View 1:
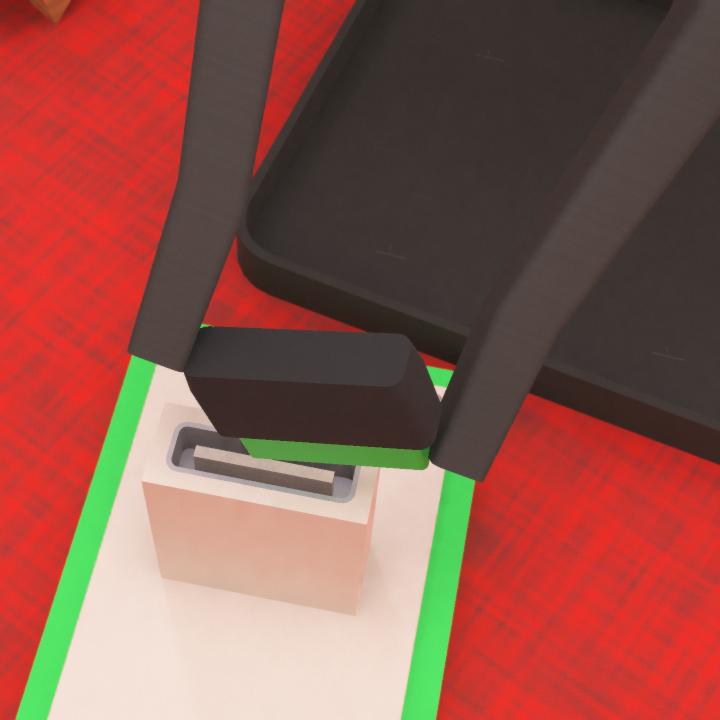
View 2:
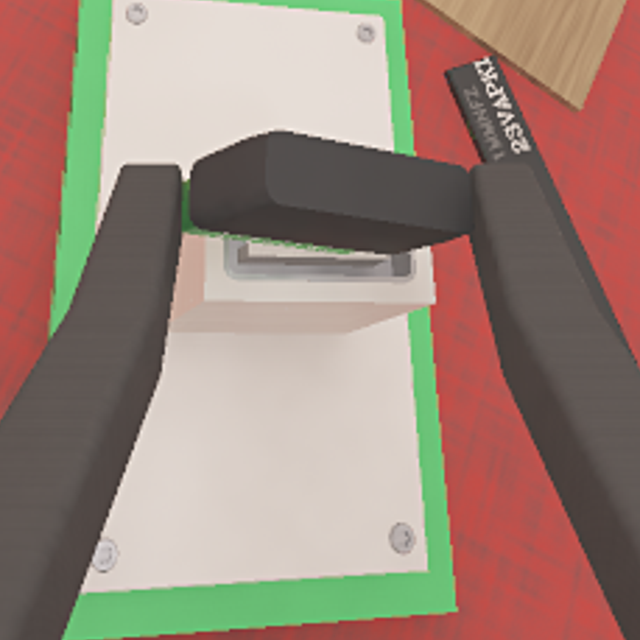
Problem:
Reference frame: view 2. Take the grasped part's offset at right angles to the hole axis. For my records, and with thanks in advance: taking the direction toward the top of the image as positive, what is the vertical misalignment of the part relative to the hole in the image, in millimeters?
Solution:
+1.2 mm
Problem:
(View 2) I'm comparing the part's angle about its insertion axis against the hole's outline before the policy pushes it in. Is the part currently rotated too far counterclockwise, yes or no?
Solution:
No.
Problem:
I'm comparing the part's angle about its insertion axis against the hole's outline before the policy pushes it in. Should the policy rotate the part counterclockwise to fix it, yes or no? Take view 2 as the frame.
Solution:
Yes.
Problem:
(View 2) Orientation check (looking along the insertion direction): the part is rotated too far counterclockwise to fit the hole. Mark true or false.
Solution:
False
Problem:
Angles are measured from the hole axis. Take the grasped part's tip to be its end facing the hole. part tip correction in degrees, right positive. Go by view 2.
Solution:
17.6
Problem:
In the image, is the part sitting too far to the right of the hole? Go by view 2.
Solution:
No
